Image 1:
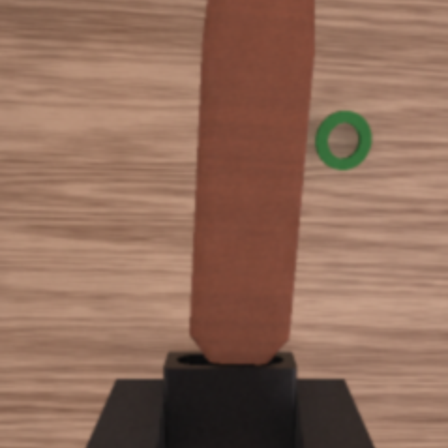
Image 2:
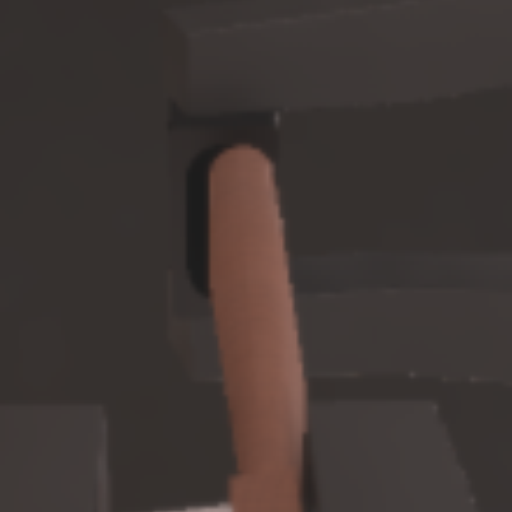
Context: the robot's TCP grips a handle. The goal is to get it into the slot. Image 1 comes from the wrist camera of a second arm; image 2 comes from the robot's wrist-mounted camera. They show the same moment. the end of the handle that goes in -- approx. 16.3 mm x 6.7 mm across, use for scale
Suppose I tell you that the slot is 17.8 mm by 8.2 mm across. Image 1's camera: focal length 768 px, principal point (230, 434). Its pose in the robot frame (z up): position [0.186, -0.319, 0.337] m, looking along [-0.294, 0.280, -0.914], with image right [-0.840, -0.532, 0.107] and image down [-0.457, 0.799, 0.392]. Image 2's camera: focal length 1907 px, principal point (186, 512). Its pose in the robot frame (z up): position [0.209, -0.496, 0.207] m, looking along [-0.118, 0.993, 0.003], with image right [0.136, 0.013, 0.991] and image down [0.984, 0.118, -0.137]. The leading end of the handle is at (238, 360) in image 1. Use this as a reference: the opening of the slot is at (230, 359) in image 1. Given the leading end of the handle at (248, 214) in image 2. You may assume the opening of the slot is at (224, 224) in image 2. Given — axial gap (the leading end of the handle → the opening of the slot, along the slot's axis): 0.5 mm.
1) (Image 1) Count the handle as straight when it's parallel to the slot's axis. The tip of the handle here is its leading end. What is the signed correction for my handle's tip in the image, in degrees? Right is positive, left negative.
4°

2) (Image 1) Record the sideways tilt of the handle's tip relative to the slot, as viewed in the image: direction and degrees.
Left, 4°

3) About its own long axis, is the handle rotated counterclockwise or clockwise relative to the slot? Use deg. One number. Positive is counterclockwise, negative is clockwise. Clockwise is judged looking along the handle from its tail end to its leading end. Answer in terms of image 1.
8

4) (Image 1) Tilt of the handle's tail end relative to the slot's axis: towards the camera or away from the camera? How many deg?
0°

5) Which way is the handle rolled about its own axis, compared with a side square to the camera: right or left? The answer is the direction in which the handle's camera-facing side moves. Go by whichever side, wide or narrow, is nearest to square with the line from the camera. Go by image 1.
right

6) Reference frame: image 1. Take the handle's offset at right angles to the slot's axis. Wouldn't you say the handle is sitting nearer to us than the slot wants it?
Yes

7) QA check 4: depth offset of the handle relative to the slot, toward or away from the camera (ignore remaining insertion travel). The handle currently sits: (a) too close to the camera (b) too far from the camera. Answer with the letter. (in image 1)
a

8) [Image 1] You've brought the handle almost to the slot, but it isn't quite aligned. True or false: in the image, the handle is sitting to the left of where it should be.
False

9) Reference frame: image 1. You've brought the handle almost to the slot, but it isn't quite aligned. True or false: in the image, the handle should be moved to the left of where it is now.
True
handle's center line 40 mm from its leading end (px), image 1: (255, 92)
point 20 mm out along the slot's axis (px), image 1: (230, 235)
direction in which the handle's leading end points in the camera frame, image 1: [-0.06, 0.94, 0.32]
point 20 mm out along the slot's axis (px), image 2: (226, 283)
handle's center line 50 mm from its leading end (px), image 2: (258, 349)
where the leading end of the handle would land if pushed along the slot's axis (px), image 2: (247, 212)
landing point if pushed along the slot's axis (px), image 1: (238, 363)
